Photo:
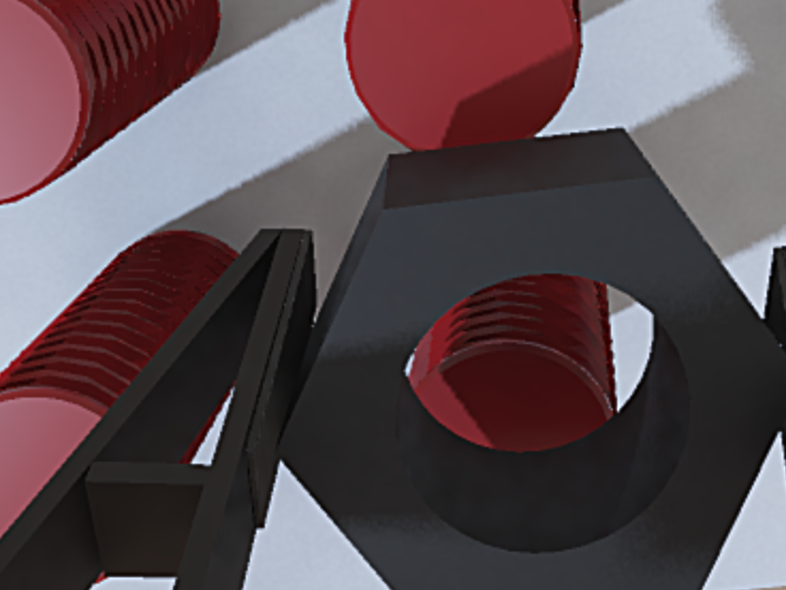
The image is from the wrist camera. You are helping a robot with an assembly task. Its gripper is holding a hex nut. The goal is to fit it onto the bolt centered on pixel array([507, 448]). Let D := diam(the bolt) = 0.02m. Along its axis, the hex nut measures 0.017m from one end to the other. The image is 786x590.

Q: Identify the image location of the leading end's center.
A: (527, 332)

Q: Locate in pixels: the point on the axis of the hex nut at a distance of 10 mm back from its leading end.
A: (537, 378)

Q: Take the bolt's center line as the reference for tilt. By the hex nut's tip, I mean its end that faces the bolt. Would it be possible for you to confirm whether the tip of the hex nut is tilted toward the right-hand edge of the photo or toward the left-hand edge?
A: It is tilted toward the left-hand edge.

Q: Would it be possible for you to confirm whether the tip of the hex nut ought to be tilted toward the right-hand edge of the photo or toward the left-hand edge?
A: It ought to be tilted toward the right-hand edge.

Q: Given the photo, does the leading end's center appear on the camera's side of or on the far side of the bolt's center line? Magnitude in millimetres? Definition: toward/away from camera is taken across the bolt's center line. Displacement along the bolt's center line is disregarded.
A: 13.1 mm to the camera's side

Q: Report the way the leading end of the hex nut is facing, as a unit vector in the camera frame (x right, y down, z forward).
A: [-0.13, -0.18, 0.98]

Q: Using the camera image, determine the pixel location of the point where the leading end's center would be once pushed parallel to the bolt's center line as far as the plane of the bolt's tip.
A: (529, 306)

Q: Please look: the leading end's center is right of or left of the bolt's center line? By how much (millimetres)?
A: 0.9 mm right

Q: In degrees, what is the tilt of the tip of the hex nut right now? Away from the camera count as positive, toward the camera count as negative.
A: +2°

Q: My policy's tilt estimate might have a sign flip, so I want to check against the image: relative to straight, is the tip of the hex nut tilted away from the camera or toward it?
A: The tip is tilted away from the camera.
